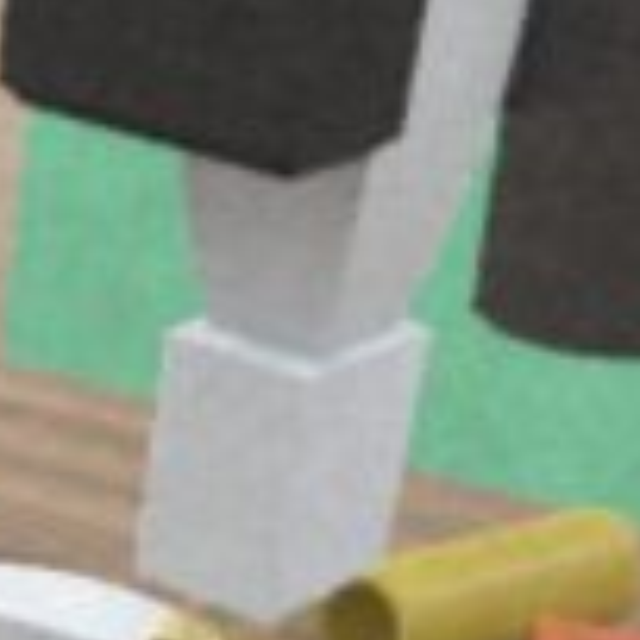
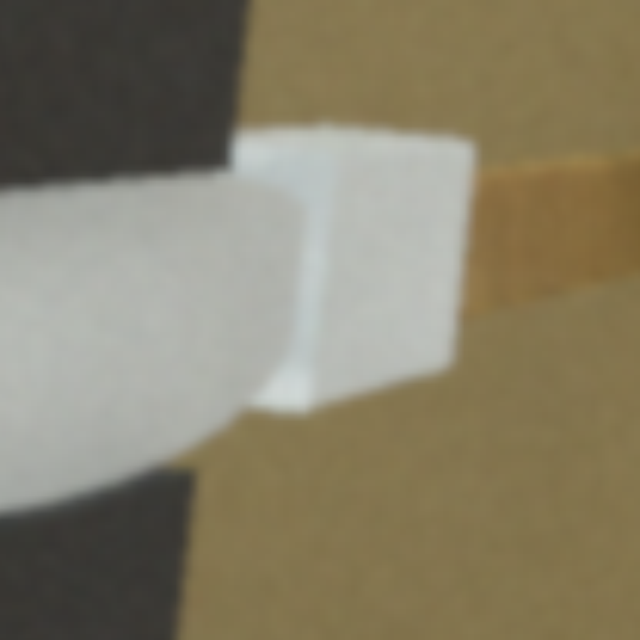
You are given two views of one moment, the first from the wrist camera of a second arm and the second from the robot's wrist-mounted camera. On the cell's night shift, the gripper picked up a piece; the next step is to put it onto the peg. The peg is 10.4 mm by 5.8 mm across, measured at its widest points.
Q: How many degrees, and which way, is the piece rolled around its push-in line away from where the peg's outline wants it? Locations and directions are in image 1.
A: 7° clockwise.
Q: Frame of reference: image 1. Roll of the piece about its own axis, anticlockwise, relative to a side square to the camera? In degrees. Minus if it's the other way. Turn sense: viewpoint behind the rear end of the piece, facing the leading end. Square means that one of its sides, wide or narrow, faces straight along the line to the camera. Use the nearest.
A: -29
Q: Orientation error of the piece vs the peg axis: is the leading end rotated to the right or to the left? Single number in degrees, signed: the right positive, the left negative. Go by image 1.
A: 0
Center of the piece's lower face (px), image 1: (260, 569)
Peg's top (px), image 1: (221, 601)
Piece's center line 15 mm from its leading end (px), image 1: (296, 354)
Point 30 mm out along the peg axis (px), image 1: (295, 157)
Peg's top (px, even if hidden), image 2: (377, 257)
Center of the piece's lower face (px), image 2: (385, 247)
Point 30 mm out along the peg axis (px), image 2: (74, 311)
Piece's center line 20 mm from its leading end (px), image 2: (196, 279)
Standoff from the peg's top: 2.7 mm
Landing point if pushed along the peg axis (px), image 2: (406, 243)
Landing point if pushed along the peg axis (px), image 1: (253, 605)
